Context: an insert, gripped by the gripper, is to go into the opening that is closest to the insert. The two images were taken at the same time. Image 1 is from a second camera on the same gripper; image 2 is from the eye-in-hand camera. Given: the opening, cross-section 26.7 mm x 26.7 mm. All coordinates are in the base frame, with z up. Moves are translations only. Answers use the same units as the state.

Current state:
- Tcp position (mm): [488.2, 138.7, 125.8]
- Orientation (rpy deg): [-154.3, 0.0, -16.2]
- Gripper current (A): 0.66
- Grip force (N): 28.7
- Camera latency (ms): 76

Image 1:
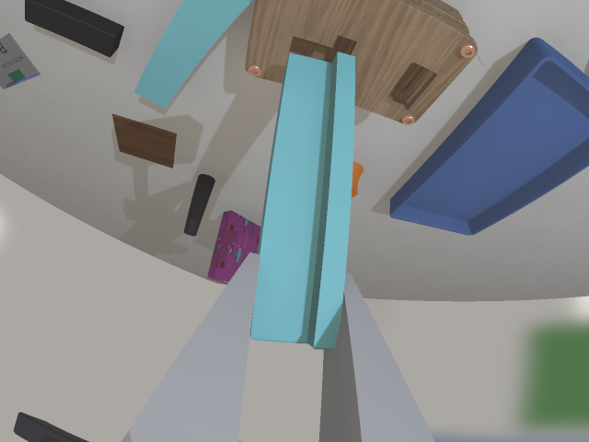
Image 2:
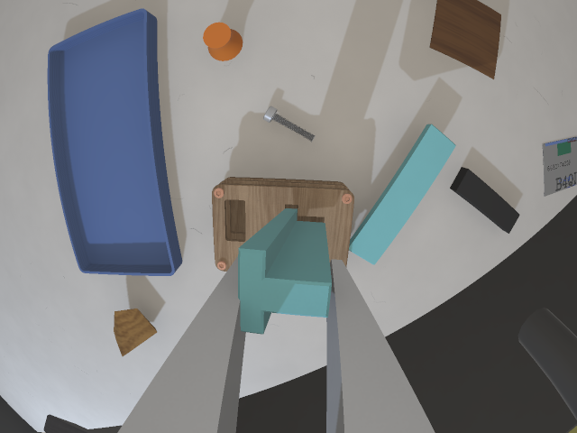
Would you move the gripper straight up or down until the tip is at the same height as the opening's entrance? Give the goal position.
[488.2, 138.7, 116.2]
